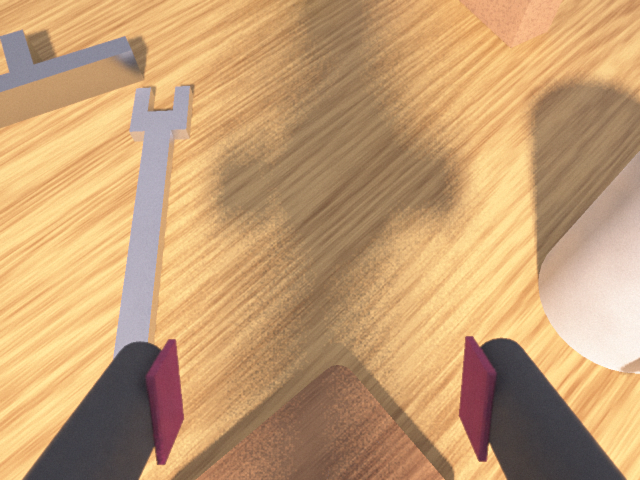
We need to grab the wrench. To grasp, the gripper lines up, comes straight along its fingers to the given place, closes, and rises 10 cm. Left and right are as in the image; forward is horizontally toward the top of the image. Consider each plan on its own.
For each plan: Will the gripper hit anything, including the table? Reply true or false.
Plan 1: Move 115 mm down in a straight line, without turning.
true
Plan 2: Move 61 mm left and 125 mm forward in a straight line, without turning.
false
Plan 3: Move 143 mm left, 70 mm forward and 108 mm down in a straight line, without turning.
true
